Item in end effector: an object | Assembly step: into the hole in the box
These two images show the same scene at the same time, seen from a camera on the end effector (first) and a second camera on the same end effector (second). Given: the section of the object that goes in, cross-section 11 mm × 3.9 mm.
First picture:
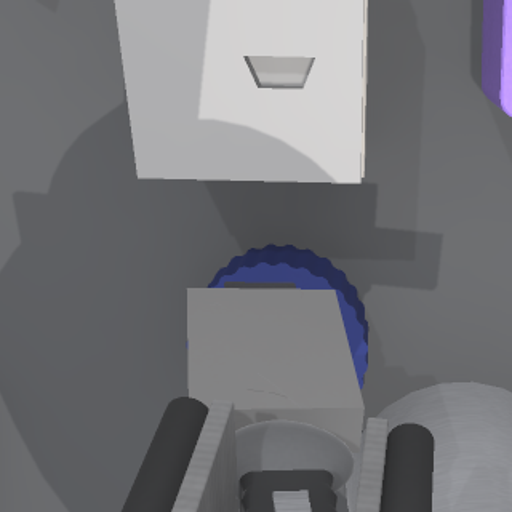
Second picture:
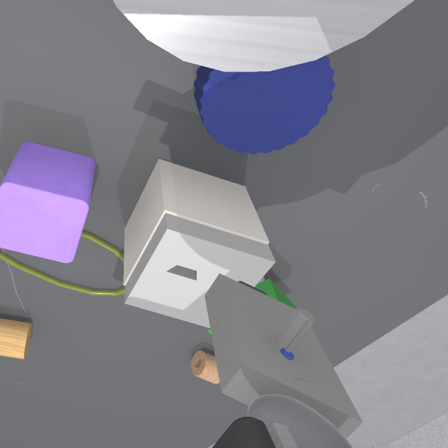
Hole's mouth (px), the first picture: [279, 72]
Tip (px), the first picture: [259, 293]
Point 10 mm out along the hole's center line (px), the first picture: [273, 77]
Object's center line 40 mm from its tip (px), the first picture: [280, 456]
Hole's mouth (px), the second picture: [184, 272]
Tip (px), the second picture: [248, 291]
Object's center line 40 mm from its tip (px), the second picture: [299, 432]
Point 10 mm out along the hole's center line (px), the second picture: [187, 293]
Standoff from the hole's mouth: 30.2 mm
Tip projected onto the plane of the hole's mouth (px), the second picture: [225, 218]
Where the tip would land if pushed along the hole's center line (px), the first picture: [278, 246]

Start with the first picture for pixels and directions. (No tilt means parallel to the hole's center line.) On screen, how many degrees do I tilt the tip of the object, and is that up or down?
13°, down

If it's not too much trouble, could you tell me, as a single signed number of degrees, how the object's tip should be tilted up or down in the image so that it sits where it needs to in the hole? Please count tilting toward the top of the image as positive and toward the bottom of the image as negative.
-13°

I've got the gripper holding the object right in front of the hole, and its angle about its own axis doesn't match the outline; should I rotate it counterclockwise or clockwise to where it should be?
Rotate it 4° counterclockwise.

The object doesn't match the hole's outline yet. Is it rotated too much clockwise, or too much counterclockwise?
It's rotated too much clockwise.

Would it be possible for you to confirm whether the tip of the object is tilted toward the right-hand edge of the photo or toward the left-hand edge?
It is tilted toward the left-hand edge.

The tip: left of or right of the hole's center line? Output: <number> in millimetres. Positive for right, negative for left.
-2.1

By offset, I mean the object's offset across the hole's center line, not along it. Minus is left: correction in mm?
2.1 mm

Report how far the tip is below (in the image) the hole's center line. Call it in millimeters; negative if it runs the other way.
27.9
